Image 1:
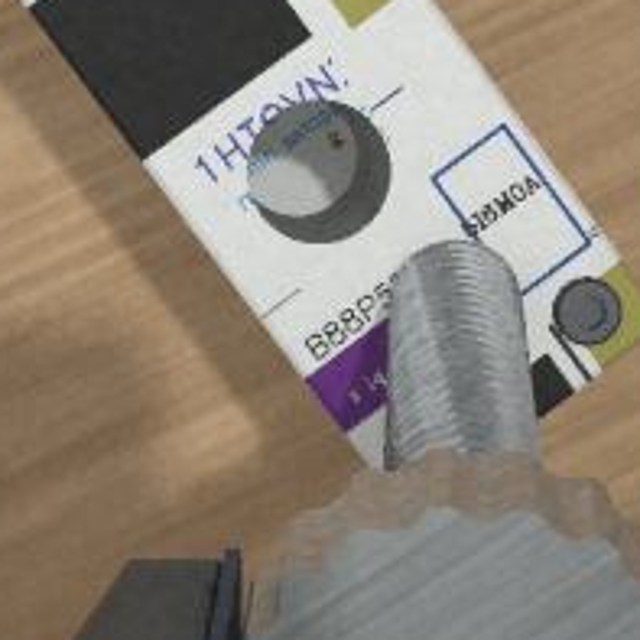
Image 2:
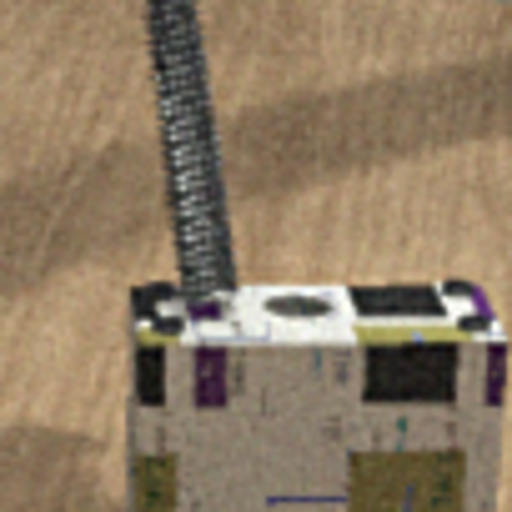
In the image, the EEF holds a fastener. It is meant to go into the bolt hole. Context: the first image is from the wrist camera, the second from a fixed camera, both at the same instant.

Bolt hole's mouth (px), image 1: (319, 171)
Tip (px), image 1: (456, 299)
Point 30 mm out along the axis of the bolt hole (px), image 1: (339, 185)
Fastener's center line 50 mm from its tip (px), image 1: (465, 541)
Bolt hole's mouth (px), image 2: (297, 306)
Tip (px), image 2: (210, 297)
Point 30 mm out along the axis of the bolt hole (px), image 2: (304, 146)
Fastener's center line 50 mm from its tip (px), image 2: (172, 17)
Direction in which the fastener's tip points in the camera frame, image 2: [0.14, 0.96, 0.24]
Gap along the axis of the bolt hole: 3 mm
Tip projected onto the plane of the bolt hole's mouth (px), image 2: (210, 312)
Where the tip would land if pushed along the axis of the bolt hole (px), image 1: (452, 296)

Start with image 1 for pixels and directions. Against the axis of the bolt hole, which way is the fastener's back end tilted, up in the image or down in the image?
Down

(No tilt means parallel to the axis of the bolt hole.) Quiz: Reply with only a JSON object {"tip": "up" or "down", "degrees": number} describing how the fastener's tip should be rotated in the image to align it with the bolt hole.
{"tip": "down", "degrees": 14}

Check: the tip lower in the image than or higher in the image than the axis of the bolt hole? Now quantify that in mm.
Lower, 11 mm

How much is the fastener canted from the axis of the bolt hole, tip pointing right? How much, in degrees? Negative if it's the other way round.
5

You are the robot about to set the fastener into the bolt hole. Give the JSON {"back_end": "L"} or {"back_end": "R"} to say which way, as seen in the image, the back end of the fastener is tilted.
{"back_end": "L"}

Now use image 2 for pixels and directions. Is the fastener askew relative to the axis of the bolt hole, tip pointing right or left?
Right

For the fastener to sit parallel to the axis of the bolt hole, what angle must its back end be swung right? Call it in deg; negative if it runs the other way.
10

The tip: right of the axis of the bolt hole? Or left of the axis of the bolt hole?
Left

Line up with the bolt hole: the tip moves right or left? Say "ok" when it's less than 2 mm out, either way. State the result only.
Right
